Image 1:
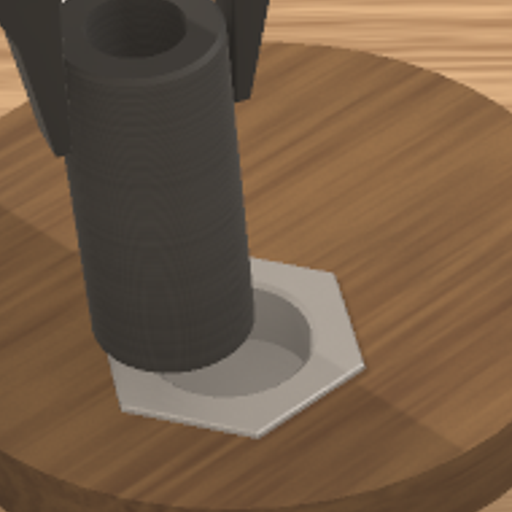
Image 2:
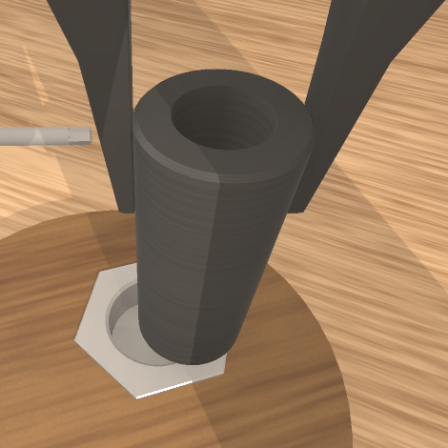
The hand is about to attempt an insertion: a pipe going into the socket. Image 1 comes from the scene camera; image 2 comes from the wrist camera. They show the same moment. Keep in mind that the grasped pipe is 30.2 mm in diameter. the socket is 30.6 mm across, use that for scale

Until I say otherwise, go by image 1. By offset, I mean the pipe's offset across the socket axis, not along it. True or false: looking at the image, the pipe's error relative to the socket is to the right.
False
